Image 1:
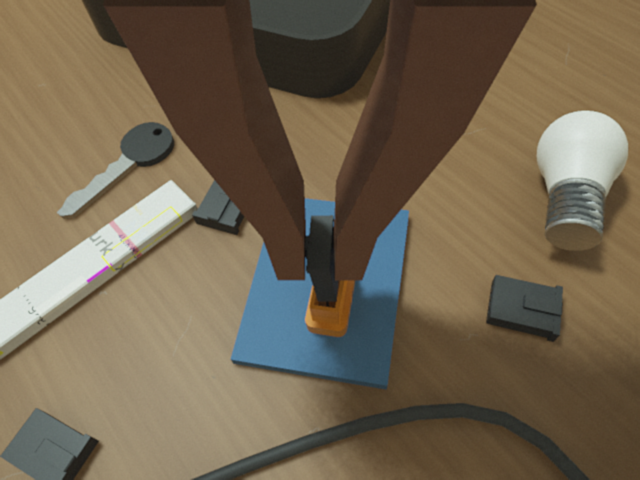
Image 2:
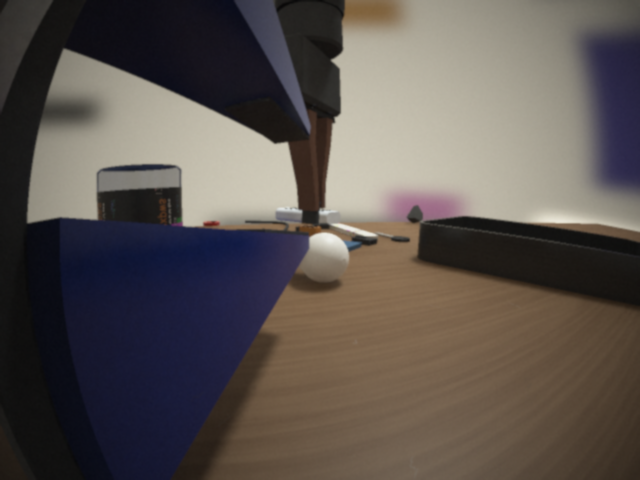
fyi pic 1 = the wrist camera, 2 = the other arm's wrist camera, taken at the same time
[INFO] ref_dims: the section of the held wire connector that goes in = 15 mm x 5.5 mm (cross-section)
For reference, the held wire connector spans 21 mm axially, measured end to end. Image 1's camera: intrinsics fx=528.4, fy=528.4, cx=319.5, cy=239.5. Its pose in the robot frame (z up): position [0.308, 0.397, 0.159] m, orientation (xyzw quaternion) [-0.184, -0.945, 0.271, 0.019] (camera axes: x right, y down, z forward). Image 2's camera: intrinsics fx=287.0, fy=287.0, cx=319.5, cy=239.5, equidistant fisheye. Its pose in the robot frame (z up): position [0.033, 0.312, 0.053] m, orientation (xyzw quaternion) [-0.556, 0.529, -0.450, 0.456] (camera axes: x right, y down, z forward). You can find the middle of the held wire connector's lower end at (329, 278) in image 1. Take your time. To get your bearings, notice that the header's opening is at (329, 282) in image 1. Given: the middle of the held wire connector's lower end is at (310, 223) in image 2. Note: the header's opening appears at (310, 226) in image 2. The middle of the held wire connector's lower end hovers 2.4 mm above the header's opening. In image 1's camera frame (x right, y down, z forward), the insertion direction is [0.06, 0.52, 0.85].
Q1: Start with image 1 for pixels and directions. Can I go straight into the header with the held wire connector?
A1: No. Tilt the held wire connector's rear end 4° right, pivoting on its leading end. Roll it 7° clockwise, as seen from its rear end. Then push it straight in.

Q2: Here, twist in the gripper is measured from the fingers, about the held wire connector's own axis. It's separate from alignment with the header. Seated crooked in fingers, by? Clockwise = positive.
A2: +4°

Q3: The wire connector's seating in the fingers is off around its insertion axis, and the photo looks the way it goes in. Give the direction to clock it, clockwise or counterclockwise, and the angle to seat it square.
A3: counterclockwise, 4°
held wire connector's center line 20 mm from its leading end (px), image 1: (320, 242)
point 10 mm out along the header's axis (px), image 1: (327, 266)
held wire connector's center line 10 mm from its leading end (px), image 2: (310, 212)
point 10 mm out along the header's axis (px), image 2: (310, 215)
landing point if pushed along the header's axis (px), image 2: (310, 226)
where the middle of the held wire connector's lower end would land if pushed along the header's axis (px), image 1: (329, 282)
